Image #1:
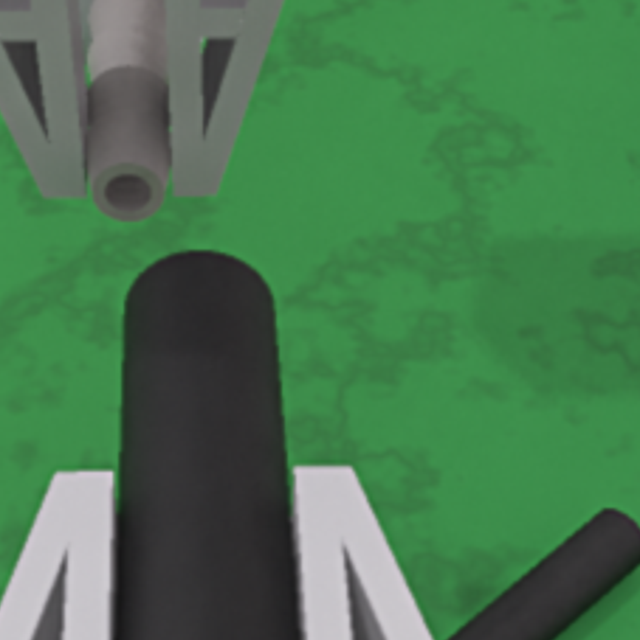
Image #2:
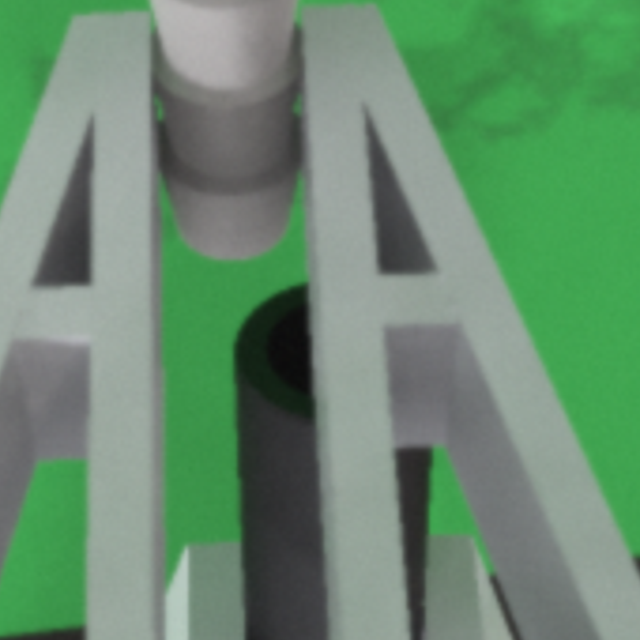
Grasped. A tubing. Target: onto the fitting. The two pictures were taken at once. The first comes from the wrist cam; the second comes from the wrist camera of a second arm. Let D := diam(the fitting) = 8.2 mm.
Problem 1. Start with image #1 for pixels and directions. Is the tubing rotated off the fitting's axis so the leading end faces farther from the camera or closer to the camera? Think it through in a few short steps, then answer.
If it were straight, the tubing would be seen about 42° from end-on
It's seen about 36° from end-on
Its tail end leans 42 - 36 = 6° closer to the camera, so its leading end points farther from the camera
Answer: Farther
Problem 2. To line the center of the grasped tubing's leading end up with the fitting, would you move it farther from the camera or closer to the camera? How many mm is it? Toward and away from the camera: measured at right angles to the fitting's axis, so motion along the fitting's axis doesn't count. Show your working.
Image #1: leading end at (199, 311), fitting at (128, 193)
Image #2: leading end at (335, 348), fitting at (232, 216)
Let g be the gap along the axis, d the offset away from image #1's camera, and s the offset to the right in image #1
s ≈ 6.0 mm
In image #1 it looks 9.3 mm out along the axis: 0.62 g + 0.79 d - 0.03 s = 9.3
In image #2 it looks 8.2 mm out along the axis: 0.66 g - 0.75 d - 0.03 s = 8.2
Solving: g = 13.9 mm, d = 1.1 mm
Answer: 1.1 mm closer
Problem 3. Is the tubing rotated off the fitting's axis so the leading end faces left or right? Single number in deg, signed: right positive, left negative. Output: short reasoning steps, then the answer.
Leading end at (199, 311)
30 mm back along its center line: (205, 571)
If it were straight, that would be at (205, 600)
The difference has a component of 0.9 px left
At about 14.27 px/mm, that's 0.9 / 14.27 = 0.1 mm
Its tail end leans asin(0.1 / 30) = 0° that way
Answer: 0
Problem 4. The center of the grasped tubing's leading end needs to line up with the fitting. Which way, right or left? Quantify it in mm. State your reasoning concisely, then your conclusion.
Leading end at (199, 311), fitting at (128, 193)
Gap along the axis ≈ 13.9 mm
Pushed straight on, it lands at (197, 203)
Its miss has a component of 69.2 px right
Scale that way ≈ 11.46 px/mm
Offset = 69.2 / 11.46 = 6.0 mm
Answer: 6.0 mm left
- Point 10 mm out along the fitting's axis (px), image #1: (126, 269)
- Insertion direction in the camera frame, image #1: [-0.03, -0.80, 0.60]
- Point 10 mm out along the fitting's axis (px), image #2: (236, 328)
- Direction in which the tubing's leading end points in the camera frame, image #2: [-0.02, -0.73, -0.68]
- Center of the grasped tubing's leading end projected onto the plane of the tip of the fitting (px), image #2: (339, 195)
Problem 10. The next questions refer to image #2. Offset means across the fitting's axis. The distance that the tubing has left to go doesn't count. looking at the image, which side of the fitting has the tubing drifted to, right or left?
right
